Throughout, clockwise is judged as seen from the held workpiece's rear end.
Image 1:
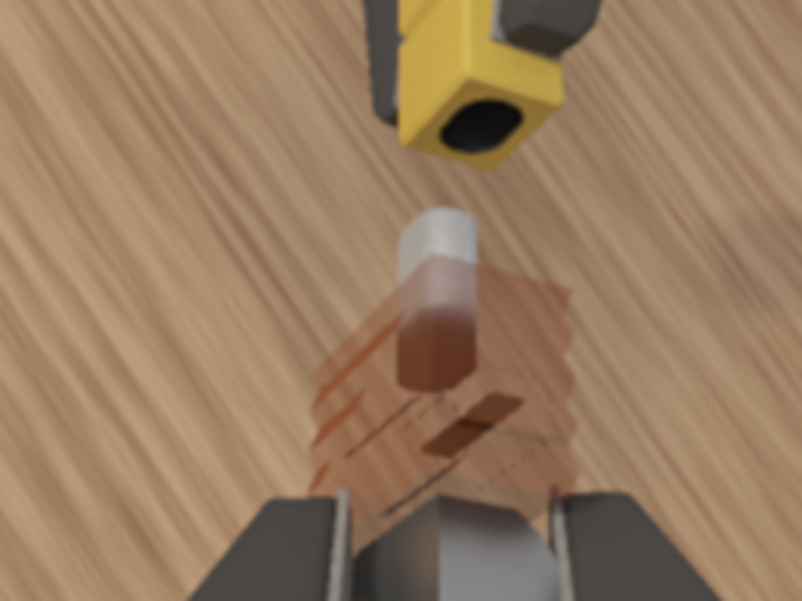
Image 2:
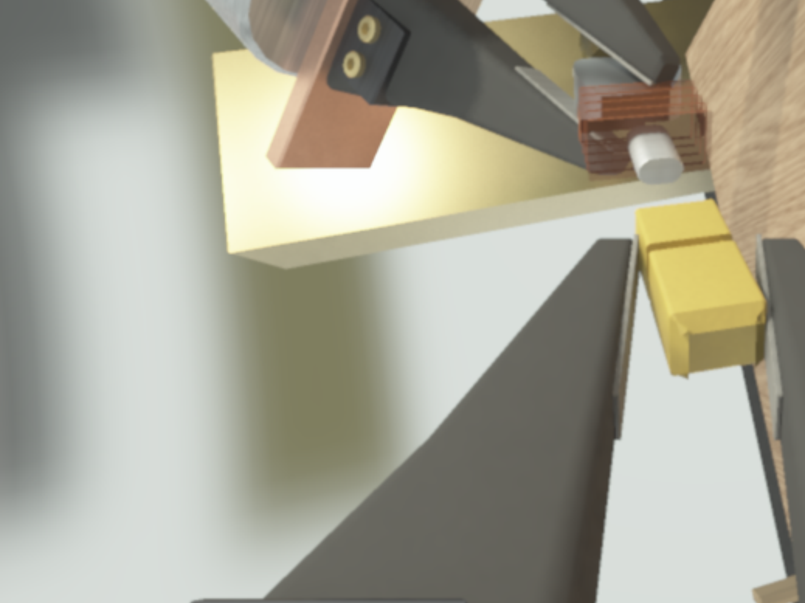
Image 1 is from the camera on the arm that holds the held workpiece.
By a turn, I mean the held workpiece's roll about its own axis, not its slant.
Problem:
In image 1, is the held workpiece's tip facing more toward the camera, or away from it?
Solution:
away

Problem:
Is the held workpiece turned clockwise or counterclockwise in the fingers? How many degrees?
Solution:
clockwise, 28°

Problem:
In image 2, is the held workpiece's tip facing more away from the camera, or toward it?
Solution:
toward
